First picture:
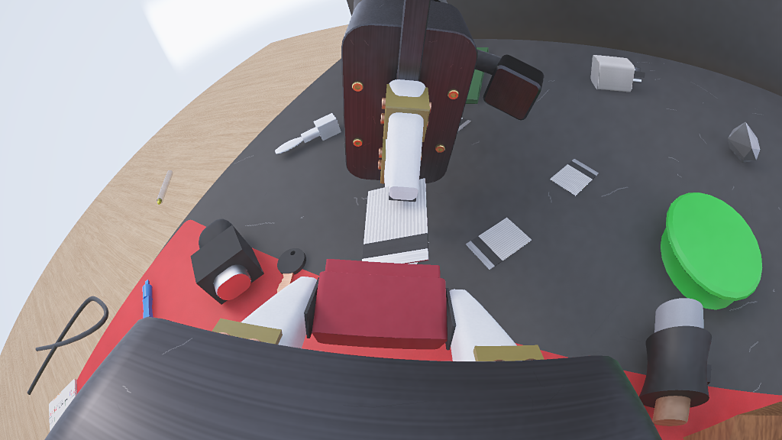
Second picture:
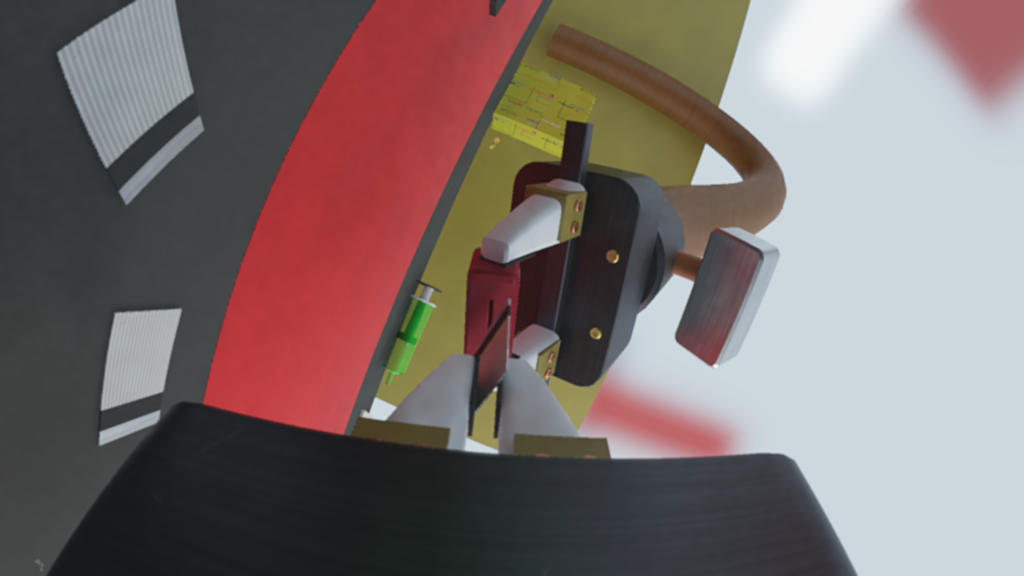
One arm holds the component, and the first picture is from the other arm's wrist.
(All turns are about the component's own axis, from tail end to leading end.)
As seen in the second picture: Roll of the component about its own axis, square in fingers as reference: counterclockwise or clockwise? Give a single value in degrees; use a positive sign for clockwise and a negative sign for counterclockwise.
26
